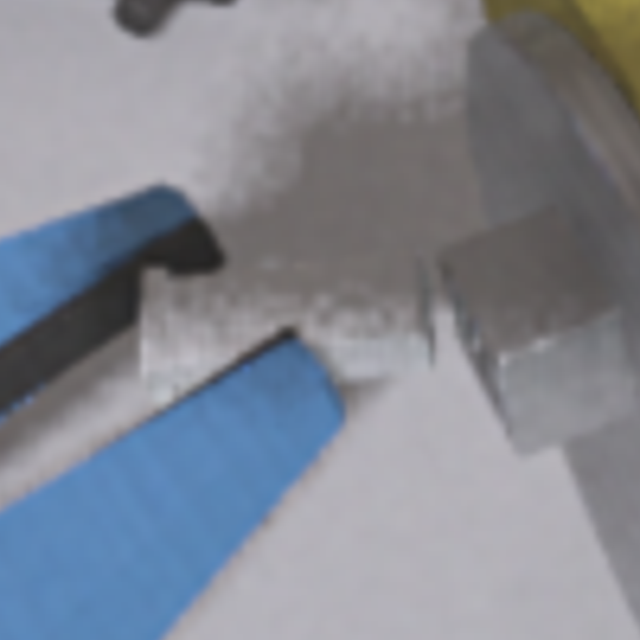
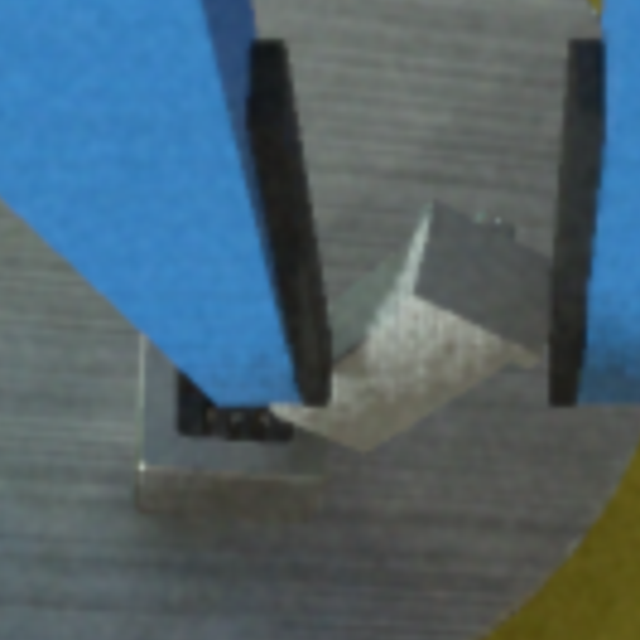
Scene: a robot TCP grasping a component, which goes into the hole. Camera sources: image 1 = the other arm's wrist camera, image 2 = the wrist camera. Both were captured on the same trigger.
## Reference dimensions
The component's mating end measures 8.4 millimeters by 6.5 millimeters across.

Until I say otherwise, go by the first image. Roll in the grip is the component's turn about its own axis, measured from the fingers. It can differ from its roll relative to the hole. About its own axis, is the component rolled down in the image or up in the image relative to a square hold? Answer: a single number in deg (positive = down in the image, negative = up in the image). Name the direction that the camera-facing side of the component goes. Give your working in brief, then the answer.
Across its tip, its midline runs from [425, 266] to [429, 353]
Square in the fingers, that would run from [427, 273] to [427, 347]
So it's rolled about 12° down in the image
=> 12
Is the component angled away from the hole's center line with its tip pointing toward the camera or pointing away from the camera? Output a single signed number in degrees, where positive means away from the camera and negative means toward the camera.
-13
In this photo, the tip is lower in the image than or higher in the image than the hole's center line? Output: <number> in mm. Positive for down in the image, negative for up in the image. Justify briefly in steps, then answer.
Tip at [427, 309], hole at [476, 355]
Gap along the axis ≈ 2.0 mm
Pushed straight in, it lands at [449, 301]
Its miss has a component of 60.5 px up in the image
Scale that way ≈ 12.26 px/mm
Offset = 60.5 / 12.26 = 4.9 mm
=> -4.9
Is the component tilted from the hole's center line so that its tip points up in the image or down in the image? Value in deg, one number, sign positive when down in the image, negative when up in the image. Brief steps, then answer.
Tip at [427, 309]
20 mm back along its center line: [195, 337]
If it were straight, that would be at [202, 395]
The difference has a component of 58.3 px up in the image
At about 12.16 px/mm, that's 58.3 / 12.16 = 4.8 mm
Its tail end leans asin(4.8 / 20) = 14° that way, so its tip points down in the image
=> 14
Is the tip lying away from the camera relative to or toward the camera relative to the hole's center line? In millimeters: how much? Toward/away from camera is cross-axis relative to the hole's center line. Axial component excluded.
Away, 4.4 mm
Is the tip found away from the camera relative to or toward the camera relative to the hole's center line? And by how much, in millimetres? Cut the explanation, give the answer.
Away, 4.4 mm
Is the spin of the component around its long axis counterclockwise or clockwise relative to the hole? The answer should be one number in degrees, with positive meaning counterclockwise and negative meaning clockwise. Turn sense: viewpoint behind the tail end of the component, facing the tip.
-12
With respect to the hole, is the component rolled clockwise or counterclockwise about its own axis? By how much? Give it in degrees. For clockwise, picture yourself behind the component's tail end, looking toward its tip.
Clockwise, 12°
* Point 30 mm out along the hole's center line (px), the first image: [131, 489]
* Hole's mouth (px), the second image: [235, 396]
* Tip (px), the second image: [326, 396]
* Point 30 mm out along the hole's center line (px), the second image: [274, 210]
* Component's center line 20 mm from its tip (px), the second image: [460, 300]
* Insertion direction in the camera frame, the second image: [-0.21, 0.21, 0.95]
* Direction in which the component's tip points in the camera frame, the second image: [-0.51, 0.18, 0.84]
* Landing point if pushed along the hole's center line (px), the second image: [323, 406]
